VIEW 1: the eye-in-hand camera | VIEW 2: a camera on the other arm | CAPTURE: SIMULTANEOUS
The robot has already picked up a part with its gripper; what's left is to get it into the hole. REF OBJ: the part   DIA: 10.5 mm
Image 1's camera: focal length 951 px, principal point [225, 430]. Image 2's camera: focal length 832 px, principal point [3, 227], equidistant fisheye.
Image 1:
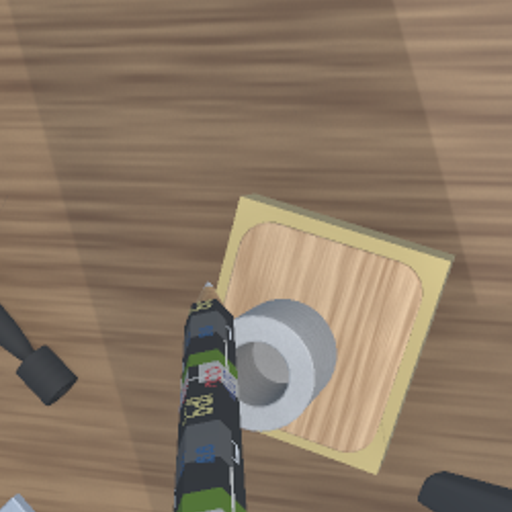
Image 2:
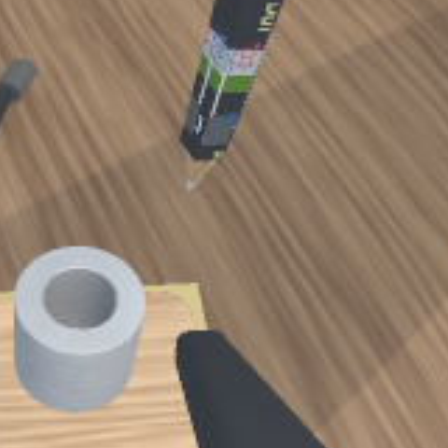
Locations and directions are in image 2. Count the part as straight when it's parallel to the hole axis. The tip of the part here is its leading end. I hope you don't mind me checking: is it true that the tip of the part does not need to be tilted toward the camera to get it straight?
No
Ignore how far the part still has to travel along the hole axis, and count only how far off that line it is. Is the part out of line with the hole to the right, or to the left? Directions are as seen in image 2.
right
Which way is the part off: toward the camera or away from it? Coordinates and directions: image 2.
Away from the camera, 18 mm.
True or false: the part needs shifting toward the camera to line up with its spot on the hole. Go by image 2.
True
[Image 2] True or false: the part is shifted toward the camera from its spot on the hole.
False
